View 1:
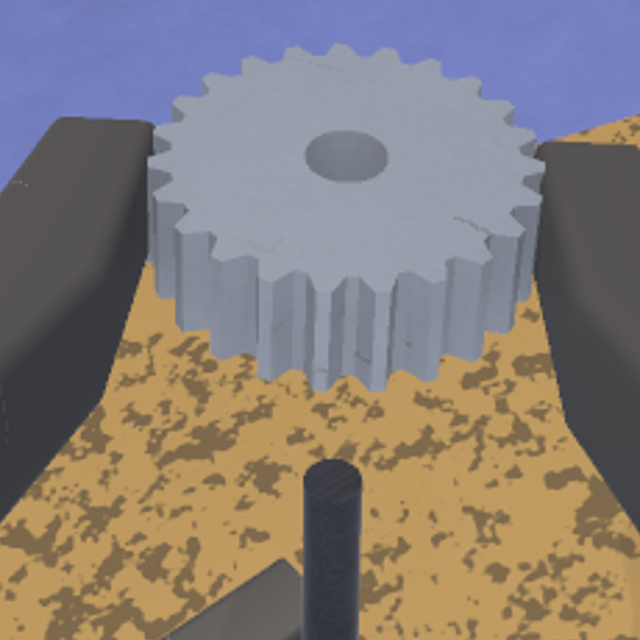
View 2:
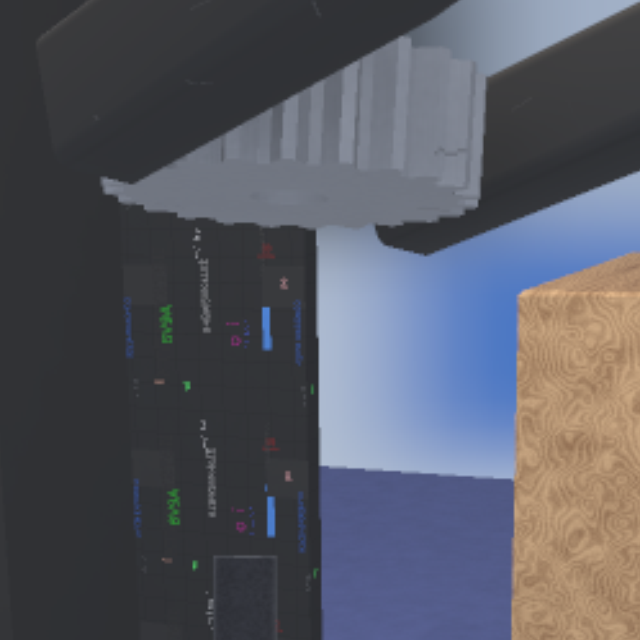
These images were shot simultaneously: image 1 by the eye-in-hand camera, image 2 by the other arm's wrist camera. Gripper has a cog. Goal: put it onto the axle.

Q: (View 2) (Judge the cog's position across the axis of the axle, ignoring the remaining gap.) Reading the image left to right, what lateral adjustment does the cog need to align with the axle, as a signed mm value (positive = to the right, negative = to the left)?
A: -3.6 mm
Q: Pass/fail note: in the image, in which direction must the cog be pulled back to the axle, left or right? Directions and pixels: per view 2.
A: Left
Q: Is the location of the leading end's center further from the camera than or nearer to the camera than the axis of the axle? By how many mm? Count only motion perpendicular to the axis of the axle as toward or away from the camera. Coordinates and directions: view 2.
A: 2.3 mm nearer
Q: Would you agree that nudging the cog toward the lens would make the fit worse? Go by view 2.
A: Yes
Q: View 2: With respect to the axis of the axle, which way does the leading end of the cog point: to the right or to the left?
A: left
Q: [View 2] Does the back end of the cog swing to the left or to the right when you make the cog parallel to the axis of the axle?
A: left
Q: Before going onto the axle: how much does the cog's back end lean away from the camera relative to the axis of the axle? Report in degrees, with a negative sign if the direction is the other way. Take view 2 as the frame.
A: -0.5
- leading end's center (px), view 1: (342, 250)
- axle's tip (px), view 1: (332, 480)
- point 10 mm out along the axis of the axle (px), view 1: (334, 398)
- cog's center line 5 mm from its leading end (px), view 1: (344, 202)
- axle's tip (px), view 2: (244, 556)
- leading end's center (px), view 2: (289, 197)
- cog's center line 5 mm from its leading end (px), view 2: (292, 136)
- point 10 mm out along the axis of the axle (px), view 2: (245, 439)
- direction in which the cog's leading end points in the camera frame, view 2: [-0.05, 1.00, 0.06]
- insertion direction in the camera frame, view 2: [0.00, 1.00, 0.05]
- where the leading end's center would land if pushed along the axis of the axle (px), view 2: (287, 557)
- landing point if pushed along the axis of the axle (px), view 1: (337, 516)
